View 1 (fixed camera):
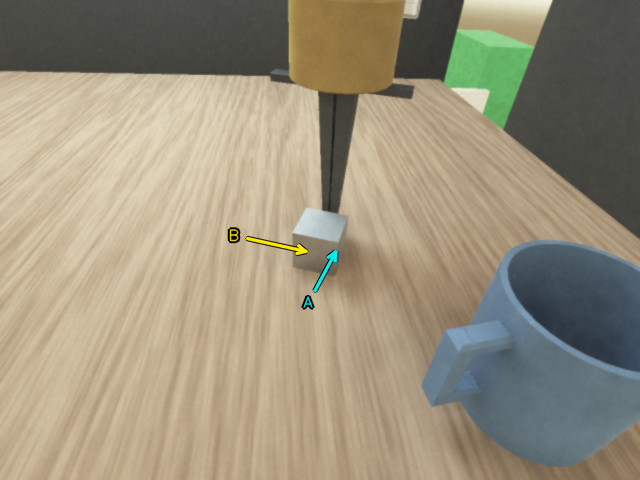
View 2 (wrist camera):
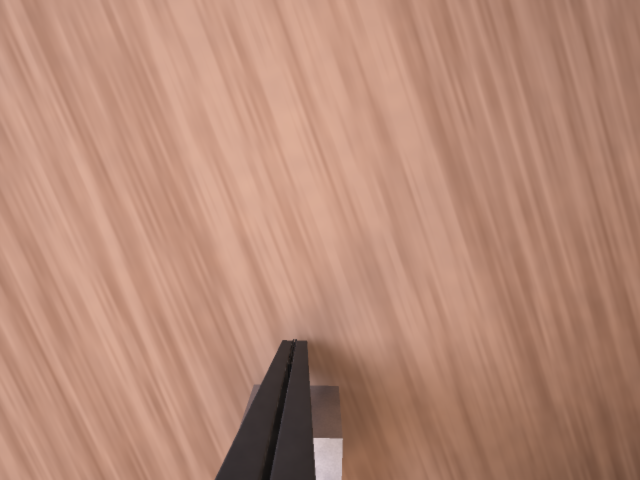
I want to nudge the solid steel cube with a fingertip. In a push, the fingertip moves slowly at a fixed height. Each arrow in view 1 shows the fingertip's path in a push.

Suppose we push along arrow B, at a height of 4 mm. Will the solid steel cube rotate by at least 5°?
No
